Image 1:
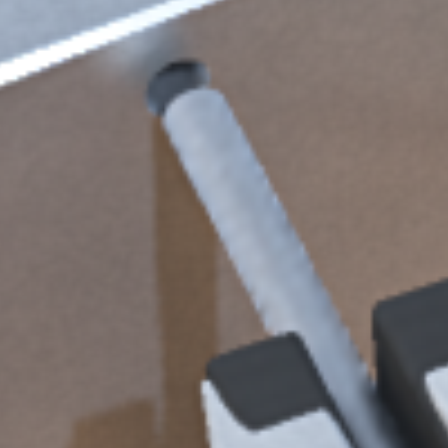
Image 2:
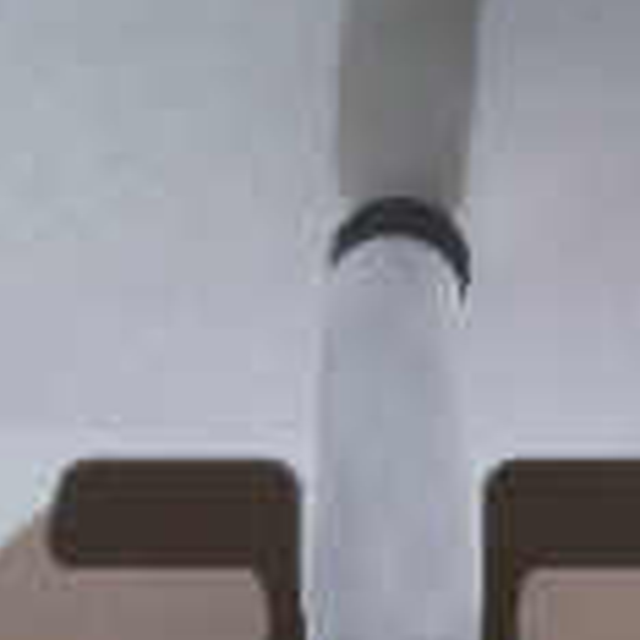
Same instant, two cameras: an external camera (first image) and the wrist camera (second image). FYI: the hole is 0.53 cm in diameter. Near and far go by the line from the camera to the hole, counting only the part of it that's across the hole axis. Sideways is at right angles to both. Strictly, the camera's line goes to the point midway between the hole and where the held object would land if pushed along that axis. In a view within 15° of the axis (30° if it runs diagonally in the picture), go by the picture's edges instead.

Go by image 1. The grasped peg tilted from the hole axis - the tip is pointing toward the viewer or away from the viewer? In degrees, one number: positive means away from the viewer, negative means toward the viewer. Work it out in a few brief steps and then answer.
Tip at [195, 113]
30 mm back along its center line: [342, 398]
If it were straight, that would be at [384, 386]
The difference has a component of 12.3 px toward the viewer
At about 8.86 px/mm, that's 12.3 / 8.86 = 1.4 mm
Its rear end leans asin(1.4 / 30) = 3° that way, so its tip points away from the viewer
Answer: 3
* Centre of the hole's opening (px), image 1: [177, 88]
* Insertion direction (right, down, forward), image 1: [-0.49, -0.58, 0.65]
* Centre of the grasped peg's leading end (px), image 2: [392, 301]
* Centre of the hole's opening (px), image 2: [399, 265]
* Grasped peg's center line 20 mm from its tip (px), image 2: [392, 537]
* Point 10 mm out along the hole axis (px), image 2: [369, 364]
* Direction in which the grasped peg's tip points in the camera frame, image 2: [0.00, -0.46, 0.89]
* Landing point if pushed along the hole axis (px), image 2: [401, 270]
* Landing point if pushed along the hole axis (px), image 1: [176, 86]
